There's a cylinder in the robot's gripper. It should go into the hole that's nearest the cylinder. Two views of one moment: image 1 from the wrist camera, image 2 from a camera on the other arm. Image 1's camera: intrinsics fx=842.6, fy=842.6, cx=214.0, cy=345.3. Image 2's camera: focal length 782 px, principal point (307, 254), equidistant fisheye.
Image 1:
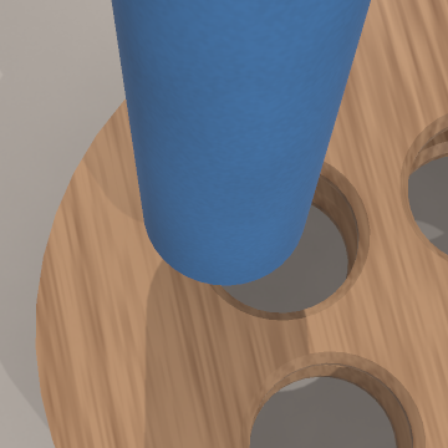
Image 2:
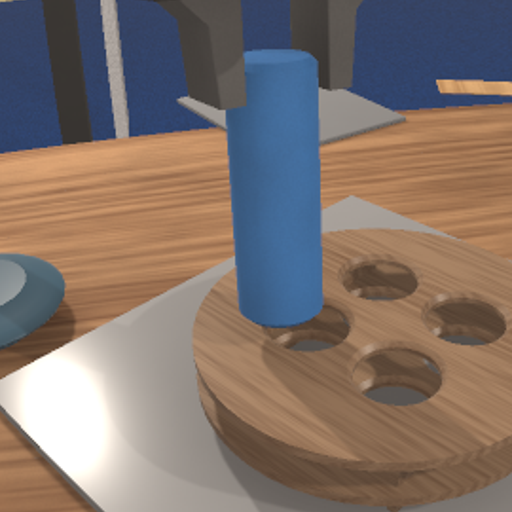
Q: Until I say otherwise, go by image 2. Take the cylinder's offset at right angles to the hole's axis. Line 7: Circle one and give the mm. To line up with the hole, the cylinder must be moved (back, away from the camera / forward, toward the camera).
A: Back, away from the camera, 4.4 mm
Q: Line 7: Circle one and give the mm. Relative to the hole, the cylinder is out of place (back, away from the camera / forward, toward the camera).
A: Forward, toward the camera, 4.4 mm
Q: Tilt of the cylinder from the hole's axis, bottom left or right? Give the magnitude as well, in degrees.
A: 0°
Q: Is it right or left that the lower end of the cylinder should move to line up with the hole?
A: right
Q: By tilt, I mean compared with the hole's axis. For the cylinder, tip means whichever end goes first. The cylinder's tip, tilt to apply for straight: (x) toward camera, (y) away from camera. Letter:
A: y
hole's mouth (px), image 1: (281, 233)
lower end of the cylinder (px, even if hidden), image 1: (224, 214)
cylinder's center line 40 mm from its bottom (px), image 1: (234, 69)
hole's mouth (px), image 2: (308, 322)
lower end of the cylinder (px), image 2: (281, 310)
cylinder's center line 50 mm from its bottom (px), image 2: (274, 157)
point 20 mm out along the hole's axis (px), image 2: (307, 270)
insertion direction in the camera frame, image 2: [0.02, 0.85, 0.52]
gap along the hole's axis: 8.3 mm
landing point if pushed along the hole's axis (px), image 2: (282, 331)
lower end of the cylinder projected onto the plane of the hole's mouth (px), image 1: (225, 230)
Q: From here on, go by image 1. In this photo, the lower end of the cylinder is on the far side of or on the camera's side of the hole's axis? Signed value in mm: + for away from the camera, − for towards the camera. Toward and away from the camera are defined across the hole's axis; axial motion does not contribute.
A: 0.4
